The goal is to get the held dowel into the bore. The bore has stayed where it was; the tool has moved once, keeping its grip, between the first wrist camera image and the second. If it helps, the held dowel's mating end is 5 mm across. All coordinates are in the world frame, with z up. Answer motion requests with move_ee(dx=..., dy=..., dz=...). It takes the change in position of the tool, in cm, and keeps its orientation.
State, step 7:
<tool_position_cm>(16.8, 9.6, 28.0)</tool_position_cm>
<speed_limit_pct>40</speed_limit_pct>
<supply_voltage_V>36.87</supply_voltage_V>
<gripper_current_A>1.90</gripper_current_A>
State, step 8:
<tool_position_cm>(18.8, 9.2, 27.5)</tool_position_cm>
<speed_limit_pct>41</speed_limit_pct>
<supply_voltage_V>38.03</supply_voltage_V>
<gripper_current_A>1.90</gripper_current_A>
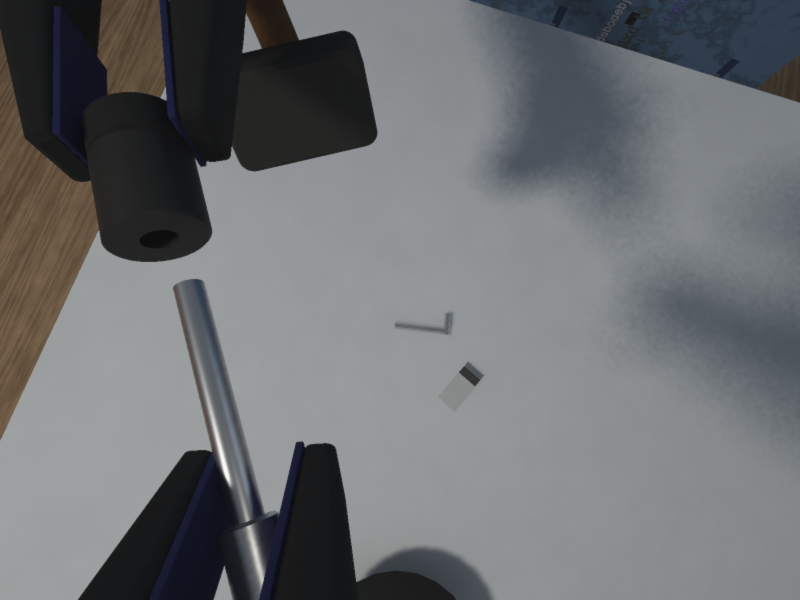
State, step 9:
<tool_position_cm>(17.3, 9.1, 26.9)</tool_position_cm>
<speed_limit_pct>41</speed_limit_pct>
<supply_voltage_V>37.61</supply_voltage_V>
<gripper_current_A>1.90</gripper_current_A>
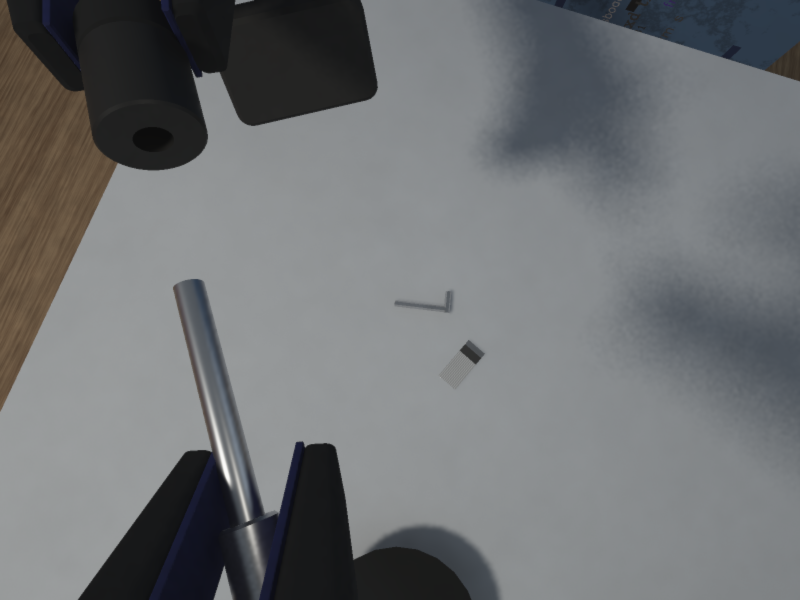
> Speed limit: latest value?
41%

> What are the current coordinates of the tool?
(17.3, 9.1, 26.9)

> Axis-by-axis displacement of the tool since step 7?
(0.5, -0.5, -1.1)
